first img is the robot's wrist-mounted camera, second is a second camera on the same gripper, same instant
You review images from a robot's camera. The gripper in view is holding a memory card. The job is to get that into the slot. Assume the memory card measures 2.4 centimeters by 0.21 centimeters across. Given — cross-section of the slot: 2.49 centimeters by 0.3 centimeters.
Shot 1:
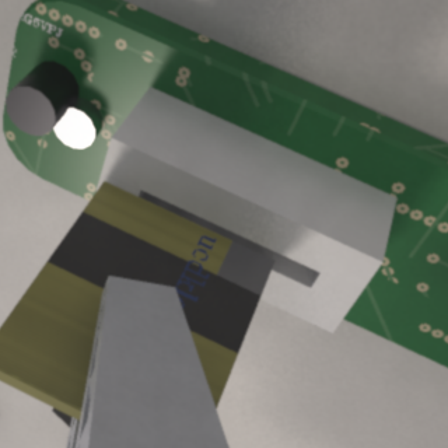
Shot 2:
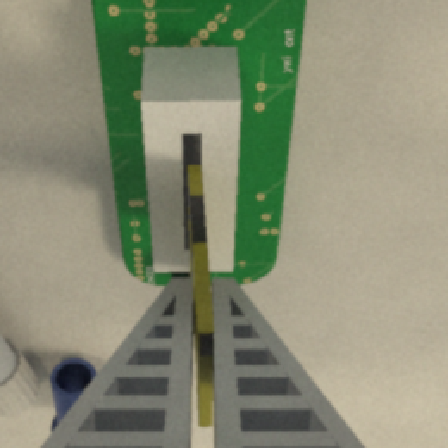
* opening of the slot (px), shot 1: (225,239)
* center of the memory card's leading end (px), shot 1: (187,225)
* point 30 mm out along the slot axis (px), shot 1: (143,416)
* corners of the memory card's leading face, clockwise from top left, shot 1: (104,179), (275,259), (269,270), (101,191)
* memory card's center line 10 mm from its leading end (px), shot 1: (159,275)
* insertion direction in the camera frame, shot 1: [0.35, -0.62, 0.70]
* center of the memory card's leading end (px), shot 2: (195,221)
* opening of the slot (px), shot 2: (192,196)
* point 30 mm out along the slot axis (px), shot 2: (194,348)
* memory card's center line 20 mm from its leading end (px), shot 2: (201,316)
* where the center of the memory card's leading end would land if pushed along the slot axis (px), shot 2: (195,220)
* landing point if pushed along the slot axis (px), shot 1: (187,223)

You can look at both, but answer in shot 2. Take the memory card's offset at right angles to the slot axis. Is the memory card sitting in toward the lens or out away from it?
out

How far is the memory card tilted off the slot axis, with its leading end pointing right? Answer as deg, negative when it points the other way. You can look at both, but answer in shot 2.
-2

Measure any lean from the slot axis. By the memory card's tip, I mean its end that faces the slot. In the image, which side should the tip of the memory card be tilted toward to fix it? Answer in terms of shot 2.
Right
